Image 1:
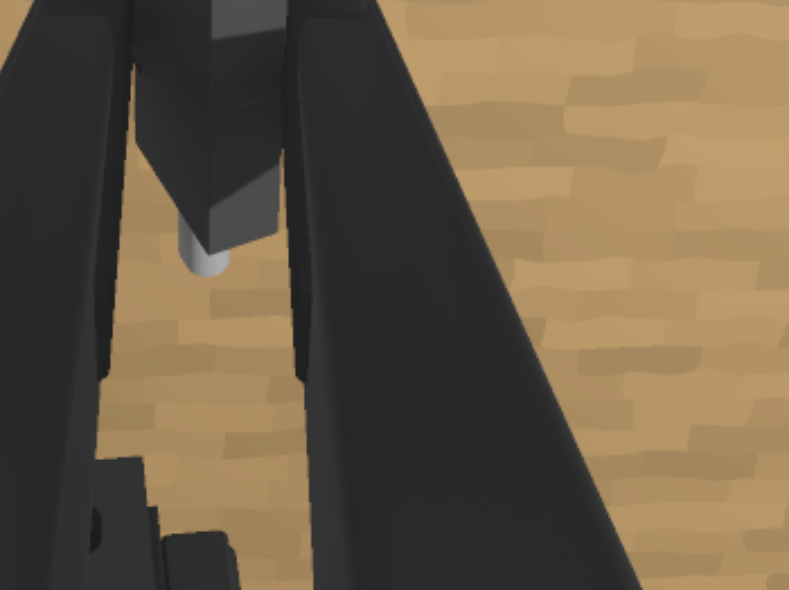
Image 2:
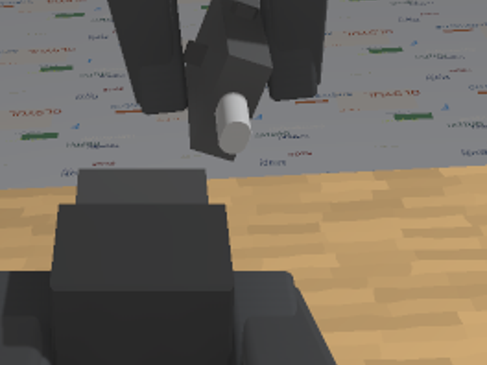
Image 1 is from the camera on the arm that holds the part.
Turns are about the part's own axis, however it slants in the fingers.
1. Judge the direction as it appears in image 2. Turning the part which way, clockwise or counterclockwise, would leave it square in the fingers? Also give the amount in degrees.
counterclockwise, 26°

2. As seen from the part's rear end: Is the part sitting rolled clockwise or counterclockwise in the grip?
counterclockwise

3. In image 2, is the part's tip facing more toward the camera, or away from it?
toward
